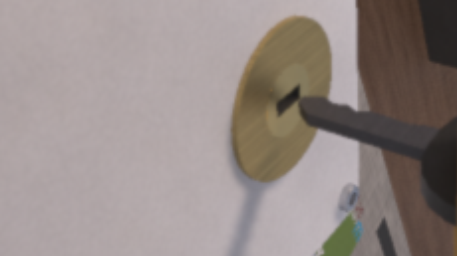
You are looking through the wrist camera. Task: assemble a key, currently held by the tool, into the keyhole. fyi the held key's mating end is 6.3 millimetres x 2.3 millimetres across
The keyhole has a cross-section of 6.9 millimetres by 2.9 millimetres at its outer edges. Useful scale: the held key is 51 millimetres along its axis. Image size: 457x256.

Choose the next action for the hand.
It's lined up and straight, so guide it straight in.
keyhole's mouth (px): (288, 100)
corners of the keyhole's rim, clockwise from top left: (275, 103), (299, 83), (300, 97), (277, 118)
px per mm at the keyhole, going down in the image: 6.2
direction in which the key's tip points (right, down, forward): [-0.90, -0.27, 0.34]
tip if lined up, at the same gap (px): (301, 104)
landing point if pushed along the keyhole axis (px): (288, 100)
